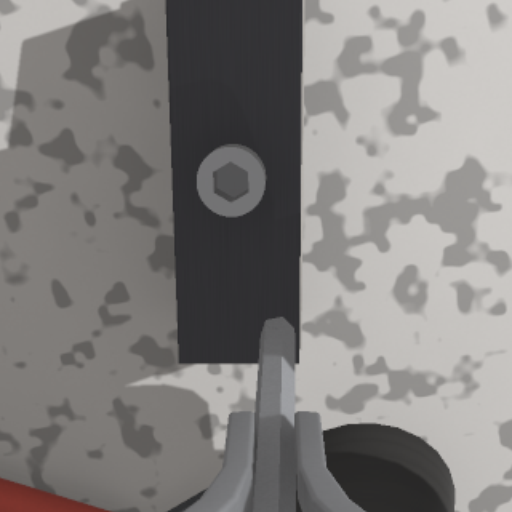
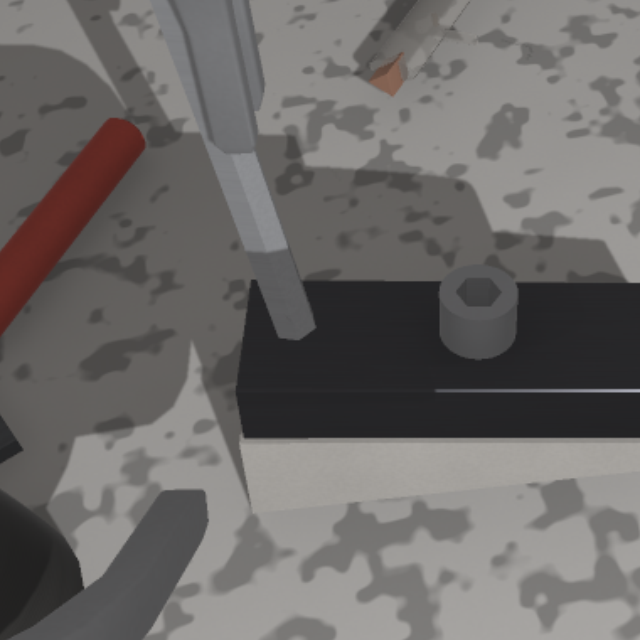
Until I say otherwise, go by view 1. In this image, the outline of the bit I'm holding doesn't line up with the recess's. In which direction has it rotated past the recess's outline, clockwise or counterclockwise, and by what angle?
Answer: Clockwise, 17°.

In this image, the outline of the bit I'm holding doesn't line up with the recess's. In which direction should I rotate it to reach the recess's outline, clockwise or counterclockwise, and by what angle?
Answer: Counterclockwise, 17°.

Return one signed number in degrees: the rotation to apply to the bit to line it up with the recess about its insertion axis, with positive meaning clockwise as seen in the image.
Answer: -17

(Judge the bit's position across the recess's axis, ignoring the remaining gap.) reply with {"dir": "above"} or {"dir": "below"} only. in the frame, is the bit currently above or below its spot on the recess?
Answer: {"dir": "below"}

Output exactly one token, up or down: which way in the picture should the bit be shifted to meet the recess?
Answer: up

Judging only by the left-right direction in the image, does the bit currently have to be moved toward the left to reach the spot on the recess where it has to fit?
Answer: Yes

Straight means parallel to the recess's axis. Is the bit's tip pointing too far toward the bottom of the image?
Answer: No

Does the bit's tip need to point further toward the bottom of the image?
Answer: Yes
